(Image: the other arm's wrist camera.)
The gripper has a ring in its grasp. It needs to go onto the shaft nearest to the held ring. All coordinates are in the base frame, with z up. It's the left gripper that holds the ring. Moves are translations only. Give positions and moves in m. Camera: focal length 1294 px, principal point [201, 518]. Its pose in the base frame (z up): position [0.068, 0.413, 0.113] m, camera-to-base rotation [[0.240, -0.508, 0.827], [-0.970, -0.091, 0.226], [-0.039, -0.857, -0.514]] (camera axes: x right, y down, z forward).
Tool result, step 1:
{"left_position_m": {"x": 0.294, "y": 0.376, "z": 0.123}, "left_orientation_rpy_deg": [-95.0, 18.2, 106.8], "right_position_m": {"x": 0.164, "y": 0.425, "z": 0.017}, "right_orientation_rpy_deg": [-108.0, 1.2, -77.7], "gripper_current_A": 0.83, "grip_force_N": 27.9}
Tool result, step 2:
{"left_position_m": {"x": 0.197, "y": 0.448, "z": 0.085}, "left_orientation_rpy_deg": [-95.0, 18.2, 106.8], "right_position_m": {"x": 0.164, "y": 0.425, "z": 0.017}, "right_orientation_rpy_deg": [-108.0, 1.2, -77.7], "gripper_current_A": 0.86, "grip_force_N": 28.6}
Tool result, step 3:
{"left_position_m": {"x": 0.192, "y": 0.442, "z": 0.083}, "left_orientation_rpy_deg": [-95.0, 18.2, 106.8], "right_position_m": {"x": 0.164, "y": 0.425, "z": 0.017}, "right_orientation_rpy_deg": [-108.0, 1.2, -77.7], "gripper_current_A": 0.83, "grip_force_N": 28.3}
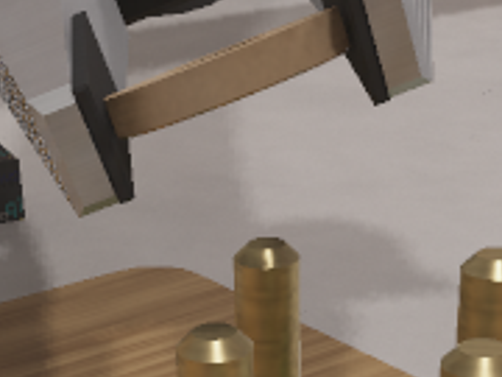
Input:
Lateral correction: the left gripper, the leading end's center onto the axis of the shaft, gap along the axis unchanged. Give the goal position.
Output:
{"x": 0.188, "y": 0.444, "z": 0.083}
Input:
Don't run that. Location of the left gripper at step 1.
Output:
{"x": 0.294, "y": 0.376, "z": 0.123}
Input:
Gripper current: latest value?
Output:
0.83 A
